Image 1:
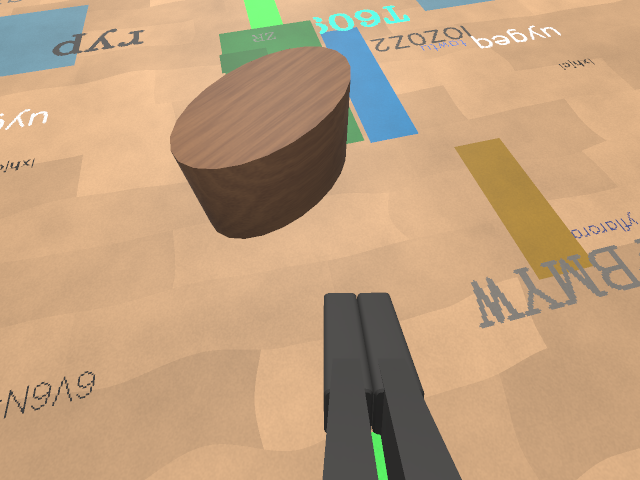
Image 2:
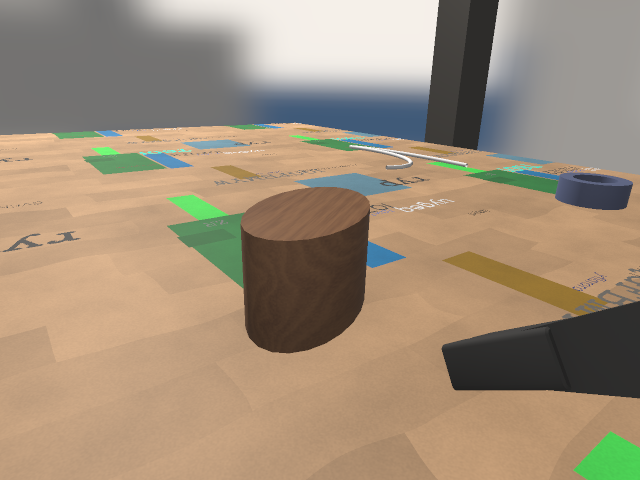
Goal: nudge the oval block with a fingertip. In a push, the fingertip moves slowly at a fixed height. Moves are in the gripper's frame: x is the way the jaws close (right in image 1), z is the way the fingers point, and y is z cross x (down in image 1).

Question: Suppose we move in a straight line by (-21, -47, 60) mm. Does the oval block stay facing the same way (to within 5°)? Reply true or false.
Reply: false
